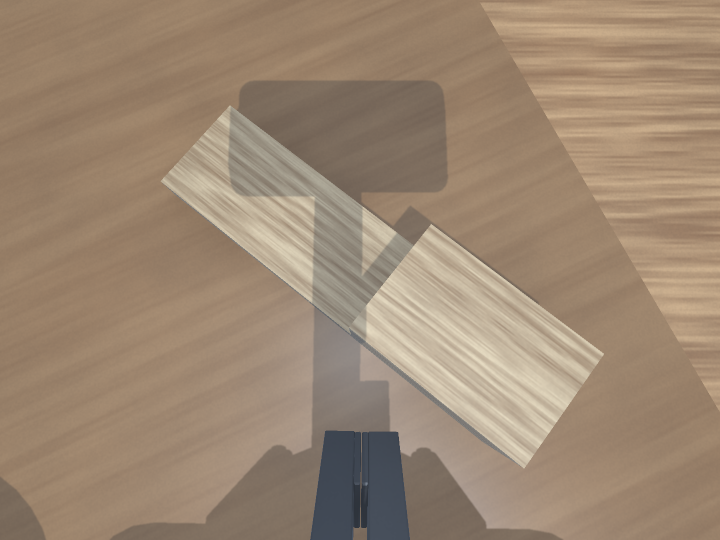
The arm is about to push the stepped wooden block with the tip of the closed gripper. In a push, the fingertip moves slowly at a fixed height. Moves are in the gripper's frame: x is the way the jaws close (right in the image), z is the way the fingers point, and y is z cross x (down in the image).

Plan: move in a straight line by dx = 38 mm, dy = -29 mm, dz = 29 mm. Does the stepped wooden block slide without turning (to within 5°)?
No.

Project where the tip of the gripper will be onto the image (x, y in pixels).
(497, 304)
